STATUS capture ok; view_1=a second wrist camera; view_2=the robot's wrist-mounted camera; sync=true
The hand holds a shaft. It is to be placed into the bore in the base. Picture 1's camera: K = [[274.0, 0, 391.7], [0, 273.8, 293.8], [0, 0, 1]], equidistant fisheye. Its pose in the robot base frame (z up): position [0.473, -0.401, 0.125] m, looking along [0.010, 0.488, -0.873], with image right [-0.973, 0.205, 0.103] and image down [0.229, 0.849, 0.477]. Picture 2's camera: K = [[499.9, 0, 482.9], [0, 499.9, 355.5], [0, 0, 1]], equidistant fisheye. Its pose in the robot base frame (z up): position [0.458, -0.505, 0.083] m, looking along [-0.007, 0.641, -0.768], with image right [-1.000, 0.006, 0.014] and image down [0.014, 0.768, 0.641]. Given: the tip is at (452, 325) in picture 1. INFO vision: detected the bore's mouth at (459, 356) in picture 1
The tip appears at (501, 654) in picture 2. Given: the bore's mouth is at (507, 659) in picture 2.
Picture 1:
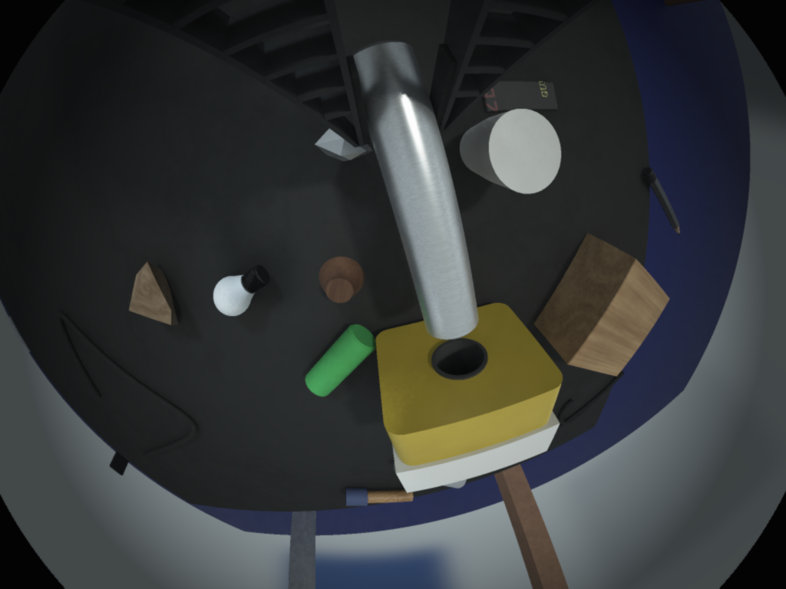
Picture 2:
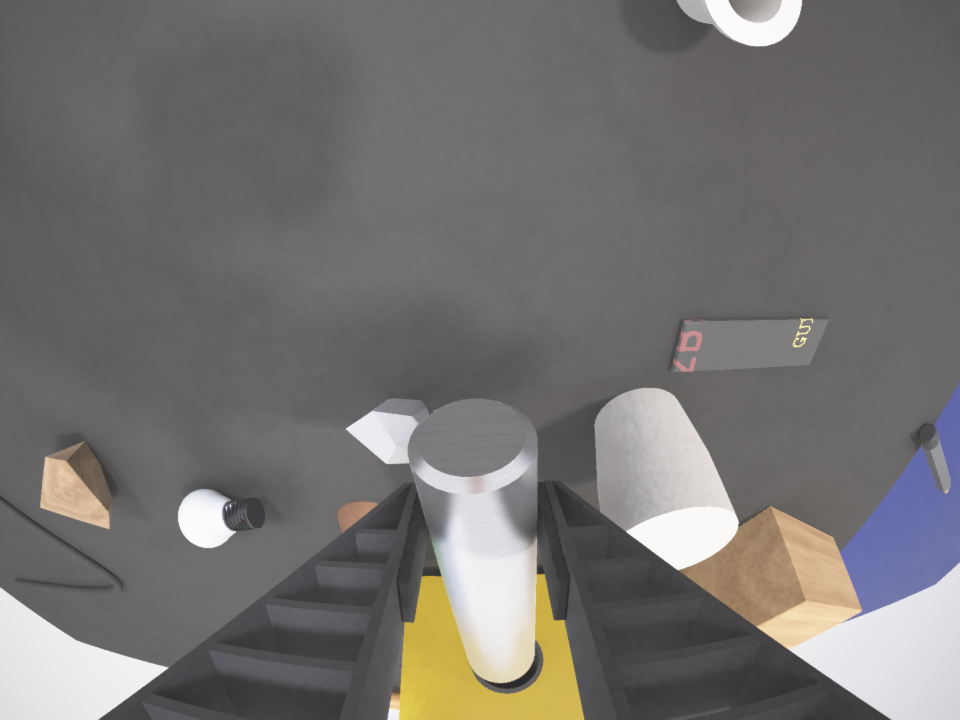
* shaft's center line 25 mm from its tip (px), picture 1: (441, 274)
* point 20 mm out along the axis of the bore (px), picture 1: (457, 325)
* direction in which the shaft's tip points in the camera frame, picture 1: [0.28, 0.86, 0.43]
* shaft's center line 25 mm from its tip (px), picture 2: (497, 628)
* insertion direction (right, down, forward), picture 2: [0.01, 0.77, 0.64]
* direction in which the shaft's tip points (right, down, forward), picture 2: [0.07, 0.80, 0.59]
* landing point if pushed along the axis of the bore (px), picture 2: (499, 670)
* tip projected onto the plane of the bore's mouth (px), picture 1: (456, 364)
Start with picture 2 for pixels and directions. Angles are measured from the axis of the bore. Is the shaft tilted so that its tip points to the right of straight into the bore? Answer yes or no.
yes
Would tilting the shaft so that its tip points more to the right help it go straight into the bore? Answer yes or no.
no
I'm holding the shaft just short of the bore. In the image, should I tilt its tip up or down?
Up
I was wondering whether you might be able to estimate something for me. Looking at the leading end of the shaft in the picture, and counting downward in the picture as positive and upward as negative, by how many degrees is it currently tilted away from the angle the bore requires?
+3°
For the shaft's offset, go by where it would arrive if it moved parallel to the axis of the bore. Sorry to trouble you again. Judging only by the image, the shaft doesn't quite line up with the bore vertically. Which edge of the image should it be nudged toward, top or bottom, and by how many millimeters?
Top, 4.6 mm
